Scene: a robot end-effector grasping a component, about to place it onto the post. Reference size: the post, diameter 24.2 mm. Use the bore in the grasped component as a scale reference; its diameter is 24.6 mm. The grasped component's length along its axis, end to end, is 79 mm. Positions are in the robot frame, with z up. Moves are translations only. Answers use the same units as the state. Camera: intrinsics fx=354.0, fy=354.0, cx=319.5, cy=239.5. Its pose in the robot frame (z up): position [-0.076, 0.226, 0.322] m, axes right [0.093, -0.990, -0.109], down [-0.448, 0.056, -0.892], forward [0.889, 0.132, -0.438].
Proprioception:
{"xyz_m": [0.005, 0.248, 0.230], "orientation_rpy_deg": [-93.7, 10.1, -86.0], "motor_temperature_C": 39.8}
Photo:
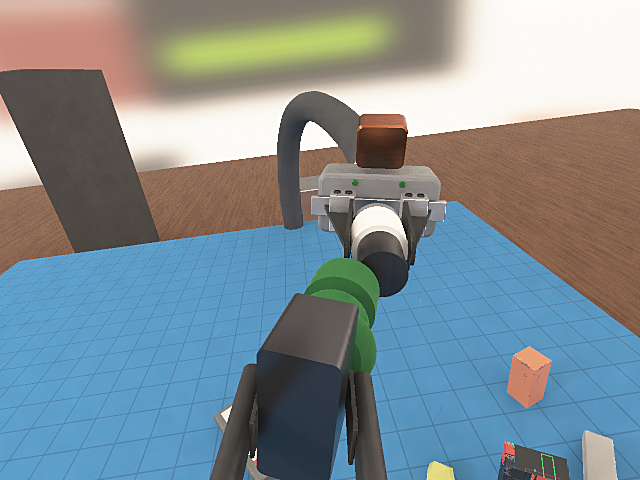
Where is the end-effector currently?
[0.005, 0.248, 0.230]

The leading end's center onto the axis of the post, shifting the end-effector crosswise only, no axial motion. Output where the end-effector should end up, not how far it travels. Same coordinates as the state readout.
[0.005, 0.230, 0.235]
